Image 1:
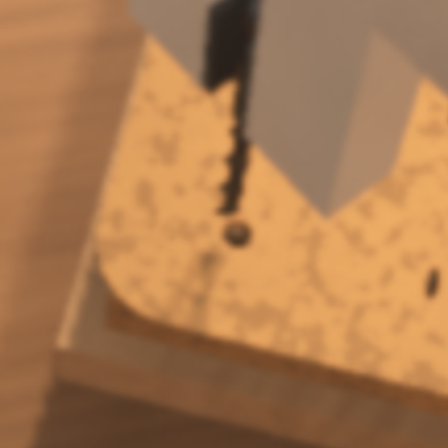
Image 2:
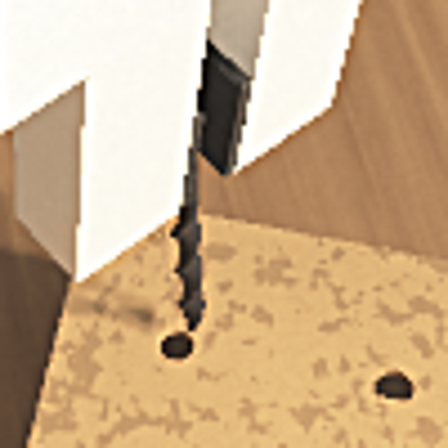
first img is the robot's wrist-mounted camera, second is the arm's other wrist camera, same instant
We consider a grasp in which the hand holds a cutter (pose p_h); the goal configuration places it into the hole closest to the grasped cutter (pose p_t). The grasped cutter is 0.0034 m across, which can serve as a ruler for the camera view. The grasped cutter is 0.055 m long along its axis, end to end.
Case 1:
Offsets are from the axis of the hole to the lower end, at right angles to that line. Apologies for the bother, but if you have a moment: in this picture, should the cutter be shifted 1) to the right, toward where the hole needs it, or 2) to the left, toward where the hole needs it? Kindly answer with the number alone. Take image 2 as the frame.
2
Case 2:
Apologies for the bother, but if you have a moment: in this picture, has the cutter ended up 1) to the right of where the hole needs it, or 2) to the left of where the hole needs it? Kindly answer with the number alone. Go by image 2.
1
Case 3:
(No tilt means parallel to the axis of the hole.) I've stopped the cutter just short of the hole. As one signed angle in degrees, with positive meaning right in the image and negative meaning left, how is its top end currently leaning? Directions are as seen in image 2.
-3°
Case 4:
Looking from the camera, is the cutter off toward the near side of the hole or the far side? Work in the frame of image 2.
Far side
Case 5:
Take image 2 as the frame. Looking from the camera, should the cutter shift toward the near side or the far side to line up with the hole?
Near side
